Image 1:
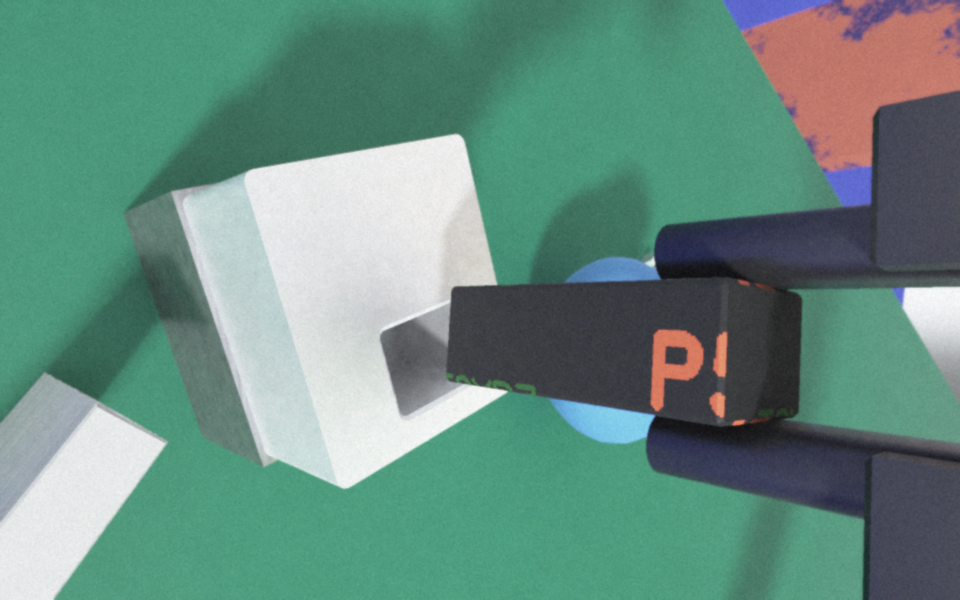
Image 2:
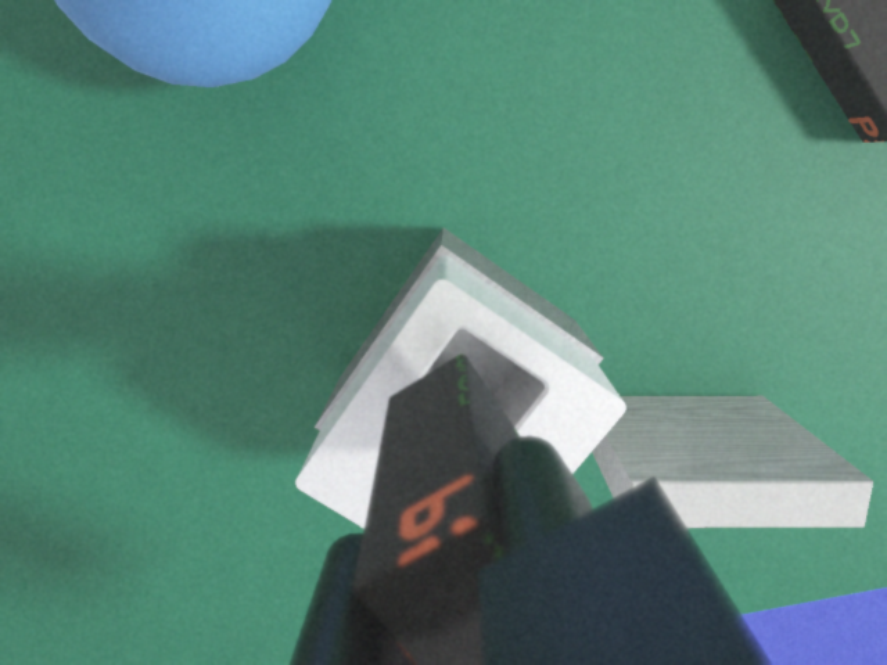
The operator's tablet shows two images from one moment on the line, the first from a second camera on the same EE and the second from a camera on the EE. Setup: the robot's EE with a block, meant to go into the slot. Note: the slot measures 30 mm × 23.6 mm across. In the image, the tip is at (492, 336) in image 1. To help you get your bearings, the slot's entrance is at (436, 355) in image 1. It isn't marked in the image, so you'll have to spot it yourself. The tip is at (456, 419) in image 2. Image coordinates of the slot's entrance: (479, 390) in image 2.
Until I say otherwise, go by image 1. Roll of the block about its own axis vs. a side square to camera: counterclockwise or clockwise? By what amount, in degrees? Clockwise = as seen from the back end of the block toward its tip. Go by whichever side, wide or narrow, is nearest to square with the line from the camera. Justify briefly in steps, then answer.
Across its tip, its midline runs from (490, 378) to (494, 294)
Square to the camera, that would run from (489, 378) to (495, 294)
So it's rolled about 0°
=> 0°

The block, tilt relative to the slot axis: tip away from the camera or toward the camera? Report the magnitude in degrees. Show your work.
If it were straight, the block would be seen about 44° from end-on
It's seen about 42° from end-on
Its back end leans 44 - 42 = 2° toward the camera, so its tip points away from the camera
=> away, 2°

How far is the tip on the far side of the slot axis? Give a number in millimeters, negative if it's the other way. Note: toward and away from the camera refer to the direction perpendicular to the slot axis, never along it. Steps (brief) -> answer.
Image 1: tip at (492, 336), slot at (436, 355)
Image 2: tip at (456, 419), slot at (479, 390)
Let g be the gap along the axis, d the offset away from image 1's camera, and s the offset downward in image 1
s ≈ -6.2 mm
In image 1 it looks 13.4 mm out along the axis: 0.63 g + 0.78 d + 0.02 s = 13.4
In image 2 it looks 6.6 mm out along the axis: 0.37 g - 0.85 d - 0.38 s = 6.6
Solving: g = 18.0 mm, d = 2.8 mm
=> 2.8

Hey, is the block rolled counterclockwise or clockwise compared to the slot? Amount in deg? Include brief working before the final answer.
Across its tip, its midline runs from (490, 378) to (494, 294)
Matched to the slot, that would run from (502, 375) to (482, 295)
So it's rolled about 22° clockwise
=> clockwise, 22°

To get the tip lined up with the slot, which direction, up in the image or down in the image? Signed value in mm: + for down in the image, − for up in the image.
6.2

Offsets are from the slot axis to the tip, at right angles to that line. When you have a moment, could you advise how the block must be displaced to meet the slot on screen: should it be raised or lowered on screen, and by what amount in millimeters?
Lowered, 6.2 mm

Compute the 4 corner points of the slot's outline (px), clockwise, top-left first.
(380, 333), (466, 296), (485, 374), (404, 419)

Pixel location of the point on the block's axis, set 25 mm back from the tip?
(568, 340)

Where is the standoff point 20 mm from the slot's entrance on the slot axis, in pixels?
(487, 360)

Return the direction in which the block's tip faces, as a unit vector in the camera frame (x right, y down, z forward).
[-0.65, 0.00, 0.76]

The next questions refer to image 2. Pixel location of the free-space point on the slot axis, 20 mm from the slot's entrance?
(483, 419)

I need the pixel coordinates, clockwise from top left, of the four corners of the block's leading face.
(390, 398), (462, 354), (520, 440), (450, 480)

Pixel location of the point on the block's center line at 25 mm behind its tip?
(459, 471)

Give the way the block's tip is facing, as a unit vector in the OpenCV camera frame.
[-0.01, -0.30, 0.95]

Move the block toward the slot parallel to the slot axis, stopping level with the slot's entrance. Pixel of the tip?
(455, 392)

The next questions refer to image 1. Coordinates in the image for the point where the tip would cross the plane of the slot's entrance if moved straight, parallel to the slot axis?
(446, 333)

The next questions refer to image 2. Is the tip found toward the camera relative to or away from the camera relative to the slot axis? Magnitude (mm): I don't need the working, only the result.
away, 0.4 mm
